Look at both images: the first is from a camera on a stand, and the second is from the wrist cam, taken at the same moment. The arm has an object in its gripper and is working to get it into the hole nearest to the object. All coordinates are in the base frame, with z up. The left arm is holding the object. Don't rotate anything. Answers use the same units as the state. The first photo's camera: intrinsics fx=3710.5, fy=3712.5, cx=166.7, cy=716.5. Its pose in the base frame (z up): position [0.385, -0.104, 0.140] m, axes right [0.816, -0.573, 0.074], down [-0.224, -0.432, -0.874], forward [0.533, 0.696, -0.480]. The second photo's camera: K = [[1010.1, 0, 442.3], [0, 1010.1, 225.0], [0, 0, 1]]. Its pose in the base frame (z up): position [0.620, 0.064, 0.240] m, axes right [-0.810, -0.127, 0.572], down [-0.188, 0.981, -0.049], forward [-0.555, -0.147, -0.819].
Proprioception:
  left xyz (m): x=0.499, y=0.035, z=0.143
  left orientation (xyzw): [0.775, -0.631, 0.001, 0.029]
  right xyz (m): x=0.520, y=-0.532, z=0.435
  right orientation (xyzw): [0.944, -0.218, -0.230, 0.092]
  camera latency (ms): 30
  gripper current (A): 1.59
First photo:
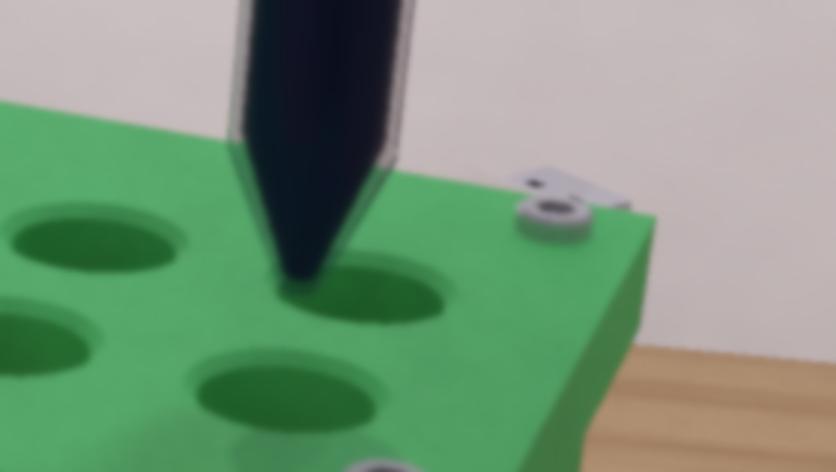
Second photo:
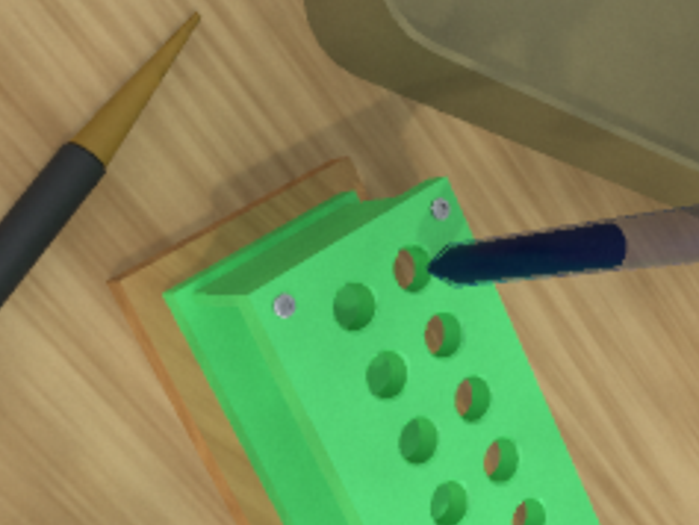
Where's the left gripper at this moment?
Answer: x=0.499, y=0.035, z=0.143

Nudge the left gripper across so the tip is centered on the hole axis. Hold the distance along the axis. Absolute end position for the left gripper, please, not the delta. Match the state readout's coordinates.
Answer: x=0.499, y=0.035, z=0.143

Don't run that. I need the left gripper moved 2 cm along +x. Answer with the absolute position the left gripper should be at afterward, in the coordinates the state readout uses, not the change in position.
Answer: x=0.519, y=0.035, z=0.143
